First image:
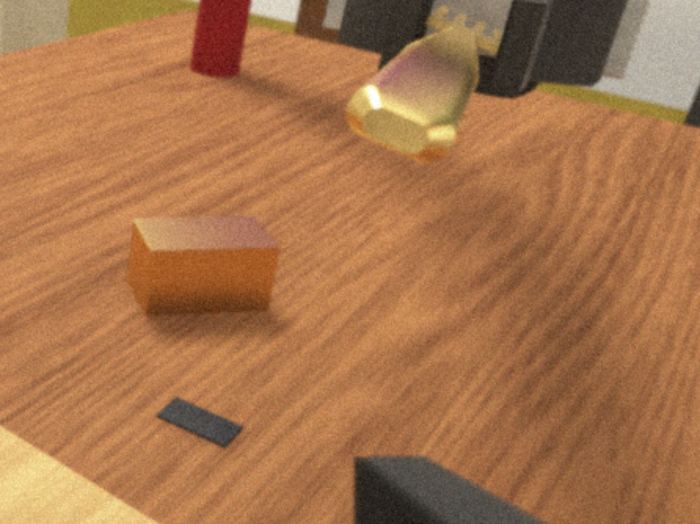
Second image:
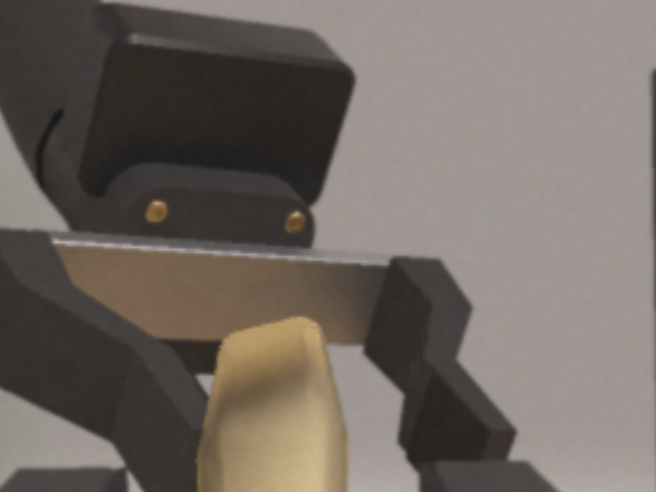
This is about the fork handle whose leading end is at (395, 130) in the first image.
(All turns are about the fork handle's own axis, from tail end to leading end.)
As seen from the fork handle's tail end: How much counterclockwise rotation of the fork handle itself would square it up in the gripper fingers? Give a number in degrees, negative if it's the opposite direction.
-13
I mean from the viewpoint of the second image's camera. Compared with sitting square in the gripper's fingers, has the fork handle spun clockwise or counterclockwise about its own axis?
Counterclockwise
